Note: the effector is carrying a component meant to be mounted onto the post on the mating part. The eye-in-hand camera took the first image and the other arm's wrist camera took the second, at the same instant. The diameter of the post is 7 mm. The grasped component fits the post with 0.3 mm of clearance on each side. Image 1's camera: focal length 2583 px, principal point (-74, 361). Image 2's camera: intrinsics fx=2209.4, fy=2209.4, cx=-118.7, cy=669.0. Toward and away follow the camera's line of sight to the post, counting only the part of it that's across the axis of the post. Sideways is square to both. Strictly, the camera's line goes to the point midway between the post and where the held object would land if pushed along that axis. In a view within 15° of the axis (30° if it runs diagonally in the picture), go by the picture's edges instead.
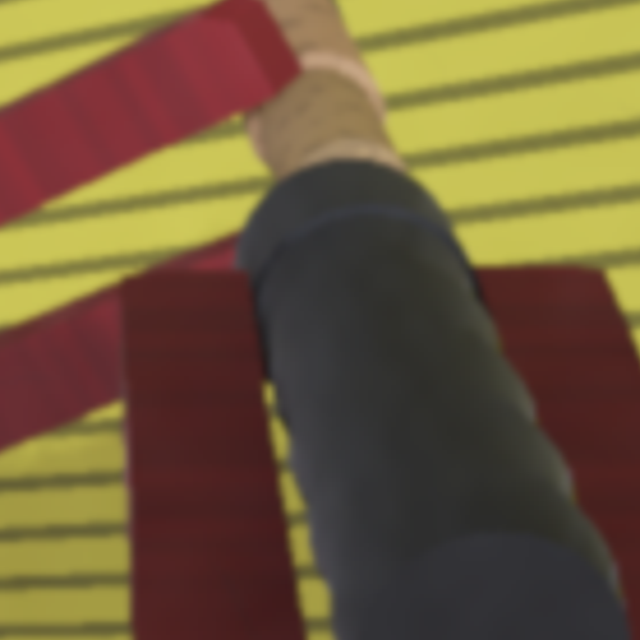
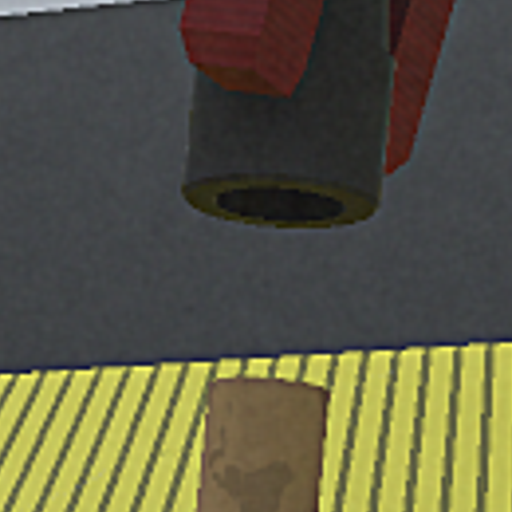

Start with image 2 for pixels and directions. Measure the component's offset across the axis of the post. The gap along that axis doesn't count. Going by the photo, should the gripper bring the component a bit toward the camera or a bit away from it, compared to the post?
A bit away from the camera, 1.5 mm.
